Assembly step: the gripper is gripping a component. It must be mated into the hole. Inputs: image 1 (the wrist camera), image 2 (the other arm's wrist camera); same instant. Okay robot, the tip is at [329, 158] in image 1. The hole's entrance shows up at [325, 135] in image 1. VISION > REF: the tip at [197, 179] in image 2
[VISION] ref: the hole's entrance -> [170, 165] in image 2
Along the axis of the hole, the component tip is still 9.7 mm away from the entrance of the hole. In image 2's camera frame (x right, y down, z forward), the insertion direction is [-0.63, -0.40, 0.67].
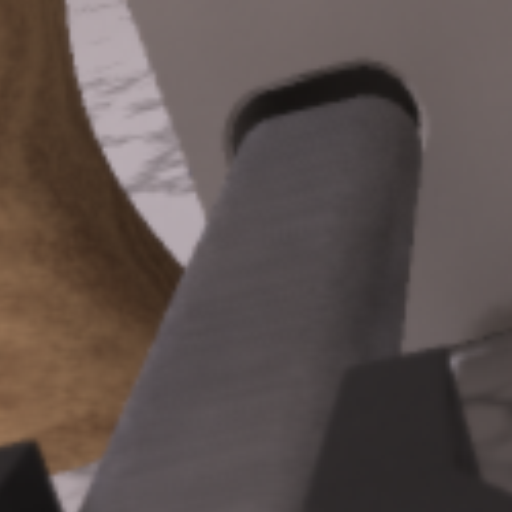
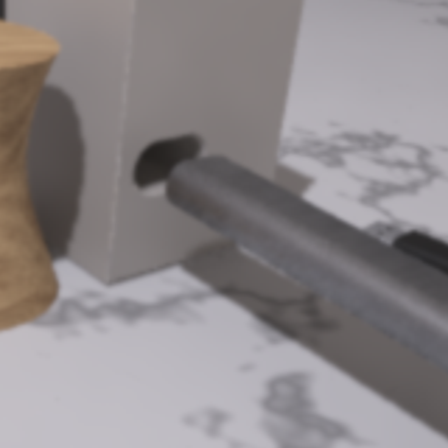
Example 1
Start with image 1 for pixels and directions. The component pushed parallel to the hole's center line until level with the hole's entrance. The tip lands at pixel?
[336, 140]

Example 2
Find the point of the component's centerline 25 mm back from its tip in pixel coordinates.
[312, 220]

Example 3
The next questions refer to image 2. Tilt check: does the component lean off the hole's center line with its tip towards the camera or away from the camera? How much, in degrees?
1° towards

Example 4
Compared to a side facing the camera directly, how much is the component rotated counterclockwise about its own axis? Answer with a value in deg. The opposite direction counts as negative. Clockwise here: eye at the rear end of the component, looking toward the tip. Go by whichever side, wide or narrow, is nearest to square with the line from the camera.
29

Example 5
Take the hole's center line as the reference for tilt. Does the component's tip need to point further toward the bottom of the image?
Yes

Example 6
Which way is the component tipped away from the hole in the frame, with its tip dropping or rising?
rising

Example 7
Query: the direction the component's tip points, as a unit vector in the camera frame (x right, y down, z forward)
[-0.63, -0.43, 0.65]

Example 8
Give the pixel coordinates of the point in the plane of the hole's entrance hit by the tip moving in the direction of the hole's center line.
[173, 167]

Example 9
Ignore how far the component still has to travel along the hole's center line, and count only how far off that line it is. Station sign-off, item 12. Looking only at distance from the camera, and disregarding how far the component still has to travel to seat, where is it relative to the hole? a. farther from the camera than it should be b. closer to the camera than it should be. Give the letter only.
a

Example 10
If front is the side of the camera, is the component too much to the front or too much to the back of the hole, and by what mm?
Too much to the back, 1.5 mm.

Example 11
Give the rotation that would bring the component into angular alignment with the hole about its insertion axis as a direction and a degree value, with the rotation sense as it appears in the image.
anticlockwise 2 deg

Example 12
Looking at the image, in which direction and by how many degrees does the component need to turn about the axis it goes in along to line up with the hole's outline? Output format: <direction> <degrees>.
counterclockwise 2

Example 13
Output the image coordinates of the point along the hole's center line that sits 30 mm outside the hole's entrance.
[249, 205]

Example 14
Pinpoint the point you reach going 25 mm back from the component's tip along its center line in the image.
[265, 218]

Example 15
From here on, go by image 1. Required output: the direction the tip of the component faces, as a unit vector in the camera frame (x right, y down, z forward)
[-0.03, -0.48, 0.88]
